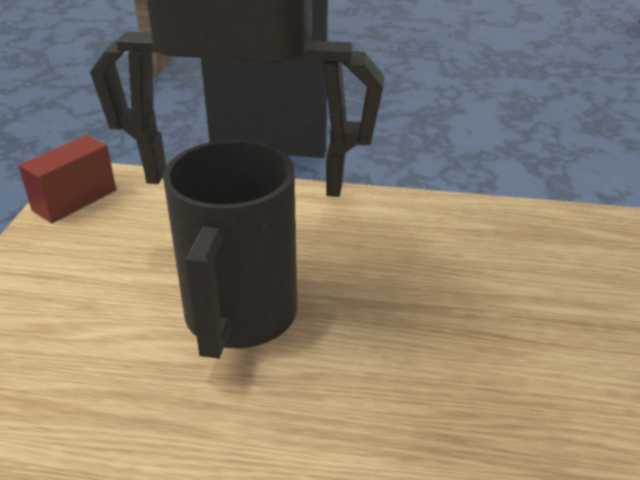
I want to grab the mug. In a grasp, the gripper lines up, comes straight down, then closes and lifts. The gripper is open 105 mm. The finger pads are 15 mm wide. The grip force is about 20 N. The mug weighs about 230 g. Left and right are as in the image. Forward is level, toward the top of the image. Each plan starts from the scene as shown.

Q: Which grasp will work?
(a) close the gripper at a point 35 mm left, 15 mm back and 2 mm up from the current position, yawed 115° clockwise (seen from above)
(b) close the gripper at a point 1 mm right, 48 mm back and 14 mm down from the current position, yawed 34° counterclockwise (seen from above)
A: (b)

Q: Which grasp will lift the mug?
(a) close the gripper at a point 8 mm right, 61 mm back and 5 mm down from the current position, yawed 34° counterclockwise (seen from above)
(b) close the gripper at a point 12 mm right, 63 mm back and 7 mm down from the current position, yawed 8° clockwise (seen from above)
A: (a)

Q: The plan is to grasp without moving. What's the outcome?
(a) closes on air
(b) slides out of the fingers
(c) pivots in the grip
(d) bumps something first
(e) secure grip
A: b

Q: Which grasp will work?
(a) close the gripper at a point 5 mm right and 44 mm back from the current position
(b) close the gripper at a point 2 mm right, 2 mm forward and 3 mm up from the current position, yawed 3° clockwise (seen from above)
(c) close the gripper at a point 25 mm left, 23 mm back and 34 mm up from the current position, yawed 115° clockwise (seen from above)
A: (a)

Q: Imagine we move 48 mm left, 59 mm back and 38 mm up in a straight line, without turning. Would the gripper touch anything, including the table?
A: Yes.

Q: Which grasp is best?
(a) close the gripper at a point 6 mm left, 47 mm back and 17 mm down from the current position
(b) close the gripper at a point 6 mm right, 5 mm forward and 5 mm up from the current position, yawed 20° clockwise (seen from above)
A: (a)

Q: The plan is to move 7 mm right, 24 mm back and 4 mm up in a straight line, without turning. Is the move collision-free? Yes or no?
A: Yes

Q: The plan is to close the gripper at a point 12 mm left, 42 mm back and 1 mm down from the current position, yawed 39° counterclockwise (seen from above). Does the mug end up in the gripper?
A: Yes.

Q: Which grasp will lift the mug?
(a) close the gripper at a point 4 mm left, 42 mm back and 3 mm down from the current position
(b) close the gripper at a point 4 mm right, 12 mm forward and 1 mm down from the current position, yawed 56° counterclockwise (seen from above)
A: (a)
